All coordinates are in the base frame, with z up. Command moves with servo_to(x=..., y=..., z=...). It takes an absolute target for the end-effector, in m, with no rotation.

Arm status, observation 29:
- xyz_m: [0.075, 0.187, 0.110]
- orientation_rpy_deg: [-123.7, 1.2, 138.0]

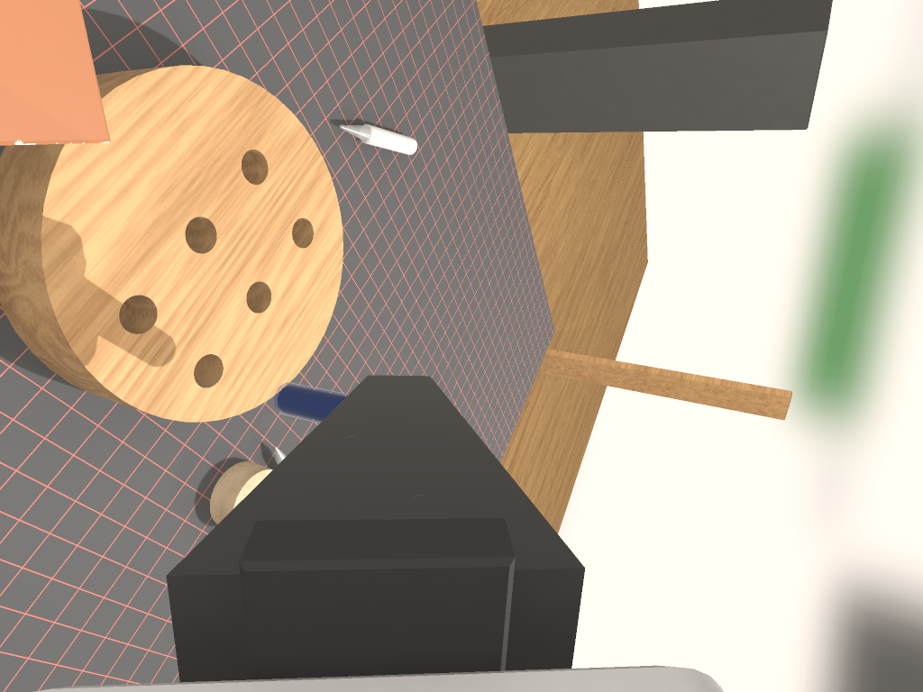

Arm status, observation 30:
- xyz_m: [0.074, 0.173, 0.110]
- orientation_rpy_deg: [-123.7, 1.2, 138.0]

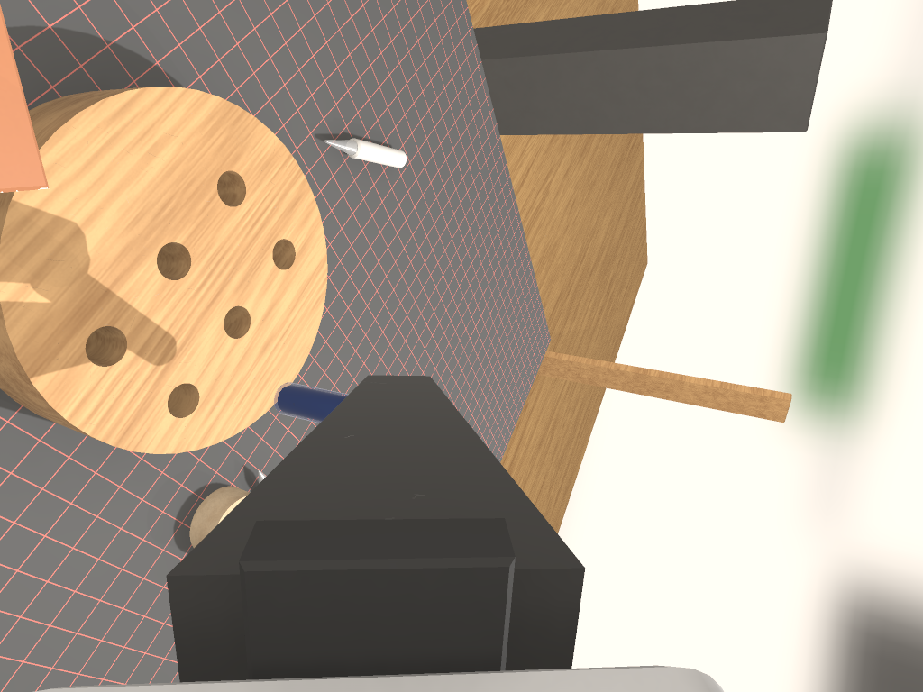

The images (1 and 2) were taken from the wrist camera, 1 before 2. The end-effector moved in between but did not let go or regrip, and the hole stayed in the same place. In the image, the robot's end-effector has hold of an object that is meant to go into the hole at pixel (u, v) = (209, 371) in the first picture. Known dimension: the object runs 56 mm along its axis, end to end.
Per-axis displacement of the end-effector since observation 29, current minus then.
[-0.001, -0.014, 0.000]

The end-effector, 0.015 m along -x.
servo_to(x=0.059, y=0.173, z=0.110)

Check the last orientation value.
[-123.7, 1.2, 138.0]
